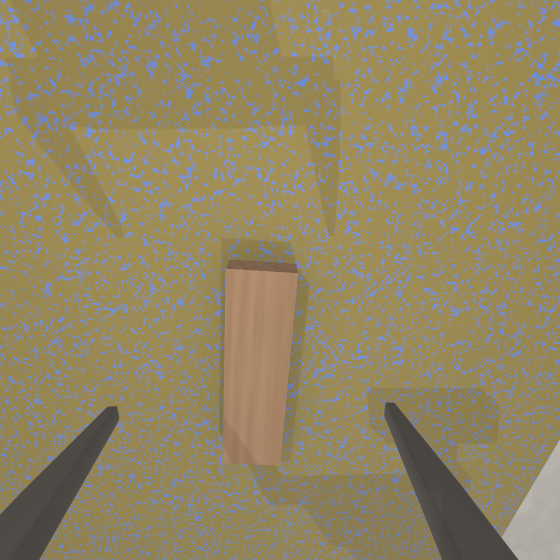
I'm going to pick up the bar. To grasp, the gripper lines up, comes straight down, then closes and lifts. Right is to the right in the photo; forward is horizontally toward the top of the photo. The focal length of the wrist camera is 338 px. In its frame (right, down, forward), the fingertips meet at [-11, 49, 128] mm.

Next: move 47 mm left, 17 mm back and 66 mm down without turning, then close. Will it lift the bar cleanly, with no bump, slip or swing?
No.

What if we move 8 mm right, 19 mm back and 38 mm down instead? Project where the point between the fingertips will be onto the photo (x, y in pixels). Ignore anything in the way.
[274, 387]

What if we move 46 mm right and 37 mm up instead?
[408, 501]
